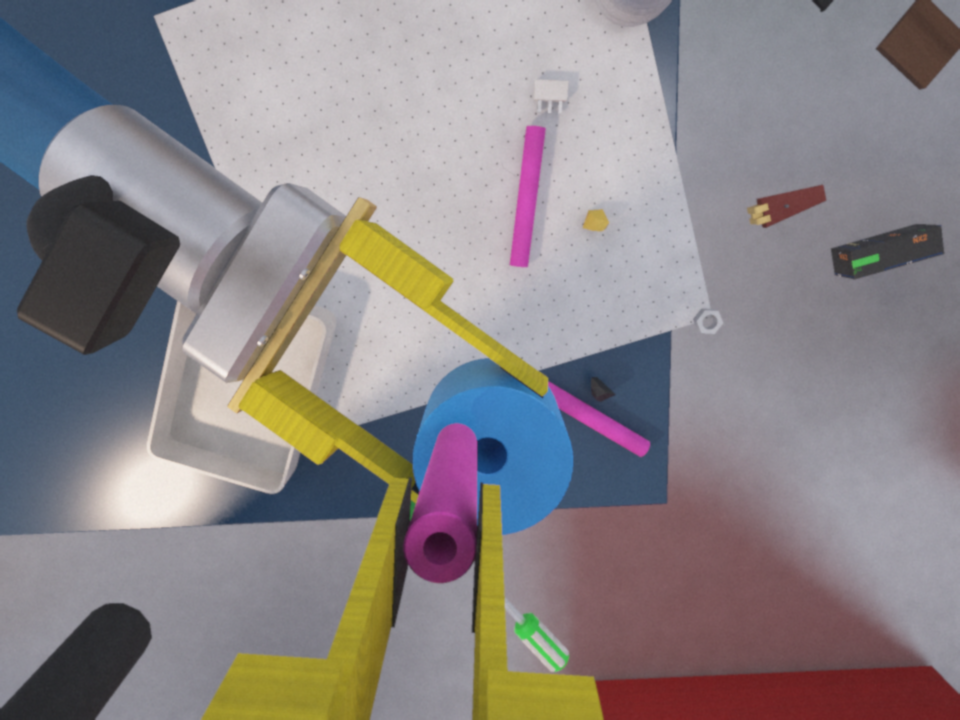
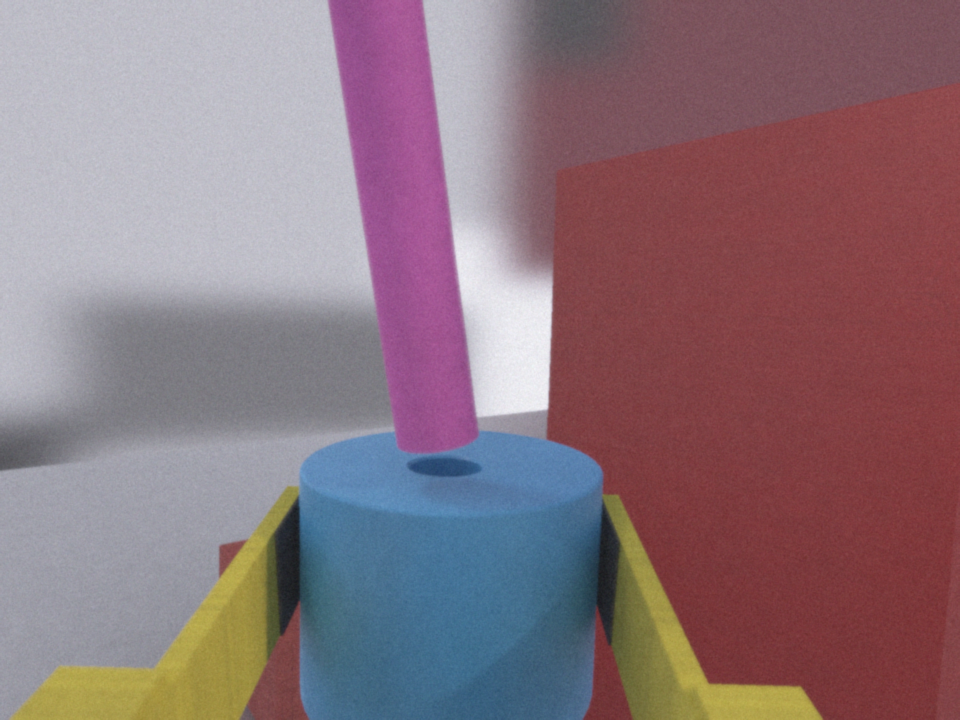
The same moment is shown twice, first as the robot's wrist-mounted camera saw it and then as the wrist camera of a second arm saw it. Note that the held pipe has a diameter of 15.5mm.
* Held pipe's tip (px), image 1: [456, 443]
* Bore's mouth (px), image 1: [487, 456]
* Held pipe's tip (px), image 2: [438, 438]
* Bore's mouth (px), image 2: [445, 465]
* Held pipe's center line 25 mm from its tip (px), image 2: [419, 307]
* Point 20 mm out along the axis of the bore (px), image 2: [447, 373]
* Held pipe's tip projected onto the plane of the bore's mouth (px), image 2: [437, 487]
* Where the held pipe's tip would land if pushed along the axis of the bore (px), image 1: [457, 434]
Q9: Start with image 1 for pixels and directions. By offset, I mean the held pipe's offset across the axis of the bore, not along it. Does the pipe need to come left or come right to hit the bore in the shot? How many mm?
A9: Right, 12.5 mm
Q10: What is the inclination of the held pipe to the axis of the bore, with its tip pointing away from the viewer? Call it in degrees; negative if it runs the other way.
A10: 10
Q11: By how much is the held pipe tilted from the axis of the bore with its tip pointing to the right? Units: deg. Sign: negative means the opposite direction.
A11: 0
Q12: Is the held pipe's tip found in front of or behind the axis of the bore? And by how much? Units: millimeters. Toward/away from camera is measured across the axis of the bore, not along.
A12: 8.4 mm in front
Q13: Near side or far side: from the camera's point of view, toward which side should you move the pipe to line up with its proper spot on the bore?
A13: Far side
